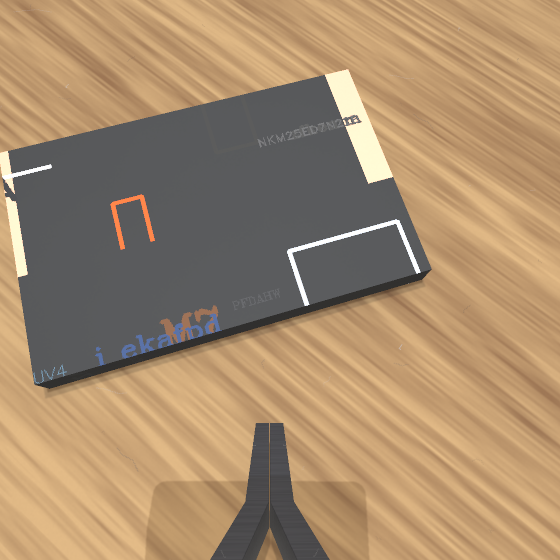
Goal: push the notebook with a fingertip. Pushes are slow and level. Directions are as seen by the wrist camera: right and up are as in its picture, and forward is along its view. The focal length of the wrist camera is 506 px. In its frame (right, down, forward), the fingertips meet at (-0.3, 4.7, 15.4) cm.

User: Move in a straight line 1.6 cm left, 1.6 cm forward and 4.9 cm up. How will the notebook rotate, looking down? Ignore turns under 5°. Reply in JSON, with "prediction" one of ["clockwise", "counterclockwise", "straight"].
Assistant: {"prediction": "straight"}

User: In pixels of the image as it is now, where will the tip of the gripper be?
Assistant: (224, 274)

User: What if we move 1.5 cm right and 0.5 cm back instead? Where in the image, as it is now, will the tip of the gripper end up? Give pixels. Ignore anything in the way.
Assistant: (318, 441)

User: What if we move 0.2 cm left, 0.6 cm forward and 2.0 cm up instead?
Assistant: (263, 366)

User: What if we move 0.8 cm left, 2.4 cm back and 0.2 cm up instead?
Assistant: (236, 456)

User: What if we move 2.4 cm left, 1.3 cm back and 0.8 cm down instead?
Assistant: (183, 477)
